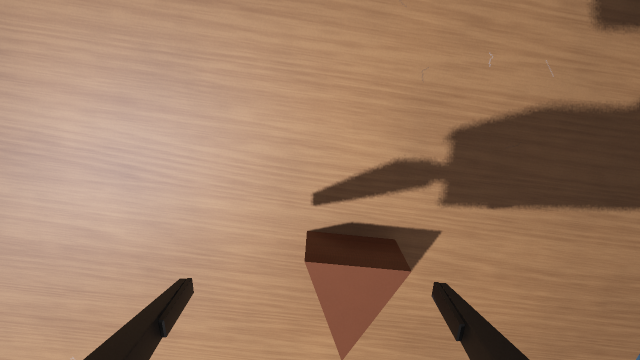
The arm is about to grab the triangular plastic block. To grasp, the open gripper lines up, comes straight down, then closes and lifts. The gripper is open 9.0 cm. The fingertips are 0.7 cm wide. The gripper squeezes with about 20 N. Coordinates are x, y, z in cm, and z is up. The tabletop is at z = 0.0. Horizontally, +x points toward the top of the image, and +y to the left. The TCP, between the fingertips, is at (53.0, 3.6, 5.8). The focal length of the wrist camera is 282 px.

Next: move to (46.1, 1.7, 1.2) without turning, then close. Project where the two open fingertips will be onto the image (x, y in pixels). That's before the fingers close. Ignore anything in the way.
(272, 331) and (419, 333)

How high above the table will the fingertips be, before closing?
1.2 cm

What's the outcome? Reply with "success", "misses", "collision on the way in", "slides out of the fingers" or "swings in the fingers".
success
